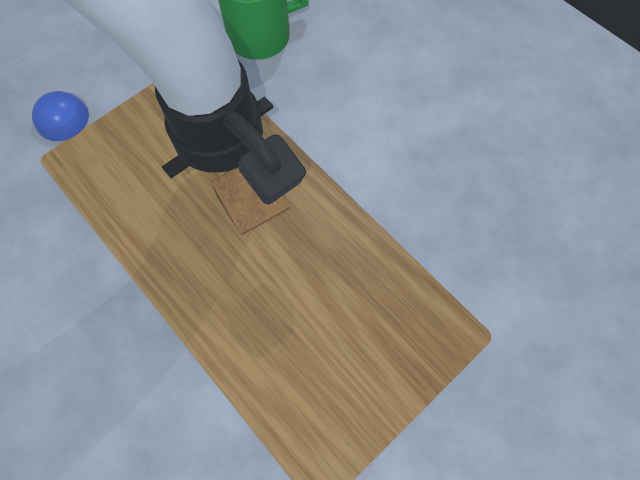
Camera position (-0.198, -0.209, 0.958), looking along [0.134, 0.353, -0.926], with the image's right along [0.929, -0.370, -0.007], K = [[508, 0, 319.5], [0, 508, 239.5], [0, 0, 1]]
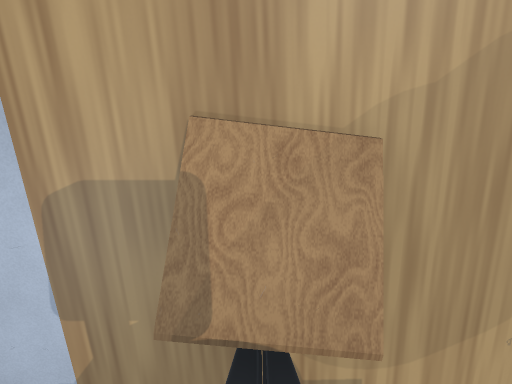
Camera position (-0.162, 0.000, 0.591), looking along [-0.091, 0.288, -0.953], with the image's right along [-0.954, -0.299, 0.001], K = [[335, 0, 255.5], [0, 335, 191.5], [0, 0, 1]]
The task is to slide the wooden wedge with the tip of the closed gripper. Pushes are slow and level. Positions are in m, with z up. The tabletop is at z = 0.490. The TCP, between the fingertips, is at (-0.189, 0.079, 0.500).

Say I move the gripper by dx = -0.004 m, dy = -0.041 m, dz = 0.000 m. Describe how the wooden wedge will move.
It slides, and turns counterclockwise by about 20° (seen from above).
